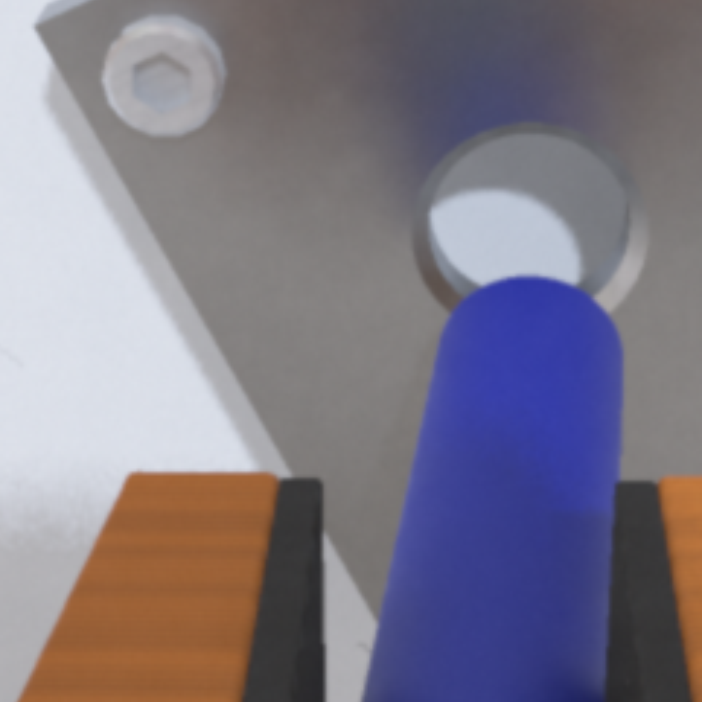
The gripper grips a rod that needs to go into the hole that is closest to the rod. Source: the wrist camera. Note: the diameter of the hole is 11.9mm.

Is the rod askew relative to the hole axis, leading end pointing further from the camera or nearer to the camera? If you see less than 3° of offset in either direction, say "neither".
neither
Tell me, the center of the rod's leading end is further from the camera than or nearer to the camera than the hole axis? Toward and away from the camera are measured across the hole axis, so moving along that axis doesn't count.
further
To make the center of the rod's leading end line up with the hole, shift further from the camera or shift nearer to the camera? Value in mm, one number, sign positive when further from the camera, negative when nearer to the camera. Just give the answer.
-4.4
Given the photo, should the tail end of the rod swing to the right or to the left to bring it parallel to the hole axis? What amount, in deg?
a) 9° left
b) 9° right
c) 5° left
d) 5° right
d
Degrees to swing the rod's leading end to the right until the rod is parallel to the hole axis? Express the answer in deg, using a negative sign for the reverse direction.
-5
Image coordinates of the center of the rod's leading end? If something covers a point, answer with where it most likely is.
[532, 349]
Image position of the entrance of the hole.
[530, 234]
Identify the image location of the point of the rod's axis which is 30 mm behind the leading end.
[495, 647]
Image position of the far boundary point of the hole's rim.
[535, 326]
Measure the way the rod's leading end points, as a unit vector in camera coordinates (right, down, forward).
[0.06, -0.41, 0.91]
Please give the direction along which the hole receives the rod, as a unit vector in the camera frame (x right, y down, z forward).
[-0.02, -0.41, 0.91]
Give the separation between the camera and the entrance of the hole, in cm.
12.3 cm
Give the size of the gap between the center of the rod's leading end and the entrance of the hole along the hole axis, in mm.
6.2 mm
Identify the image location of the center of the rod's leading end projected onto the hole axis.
[532, 277]
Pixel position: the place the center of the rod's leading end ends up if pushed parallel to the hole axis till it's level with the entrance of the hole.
[529, 303]
